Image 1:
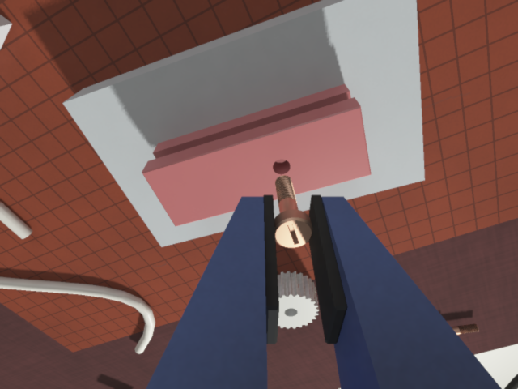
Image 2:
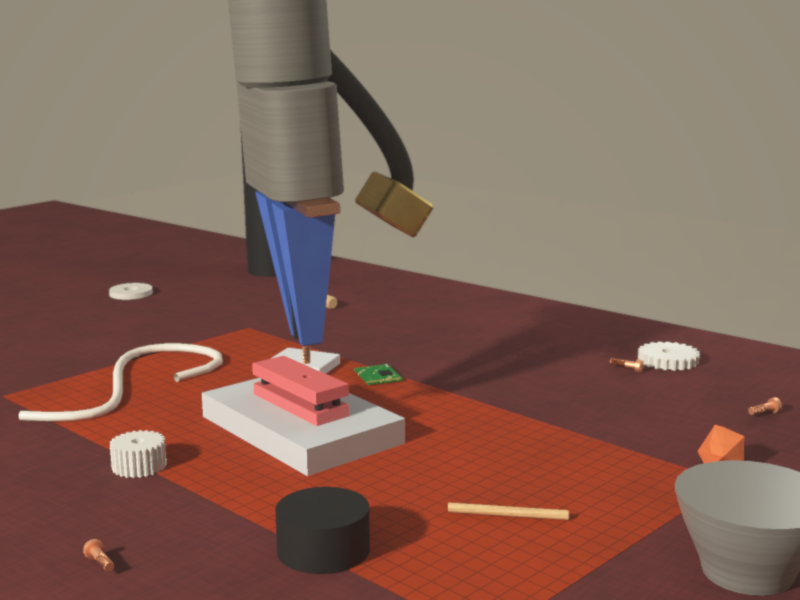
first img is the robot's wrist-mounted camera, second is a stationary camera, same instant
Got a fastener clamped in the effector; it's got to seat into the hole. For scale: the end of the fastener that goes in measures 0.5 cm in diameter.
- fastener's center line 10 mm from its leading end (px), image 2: [306, 347]
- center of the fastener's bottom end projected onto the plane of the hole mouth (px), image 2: [307, 376]
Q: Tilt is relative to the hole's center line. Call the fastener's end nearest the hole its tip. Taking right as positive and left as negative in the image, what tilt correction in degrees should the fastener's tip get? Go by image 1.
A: 2°
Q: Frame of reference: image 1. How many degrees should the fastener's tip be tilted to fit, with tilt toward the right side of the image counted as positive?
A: 2°
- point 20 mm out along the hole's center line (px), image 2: [305, 345]
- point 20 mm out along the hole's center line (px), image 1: [285, 205]
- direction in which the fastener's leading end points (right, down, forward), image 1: [-0.04, -0.57, 0.82]
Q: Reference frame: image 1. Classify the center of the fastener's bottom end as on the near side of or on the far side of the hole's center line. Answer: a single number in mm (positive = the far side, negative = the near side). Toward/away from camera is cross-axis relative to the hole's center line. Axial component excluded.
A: 0
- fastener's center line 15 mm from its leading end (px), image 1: [289, 213]
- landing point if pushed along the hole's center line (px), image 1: [281, 166]
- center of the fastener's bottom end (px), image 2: [306, 362]
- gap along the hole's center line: 9 mm
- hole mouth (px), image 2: [306, 376]
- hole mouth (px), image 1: [281, 167]
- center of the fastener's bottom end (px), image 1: [283, 181]
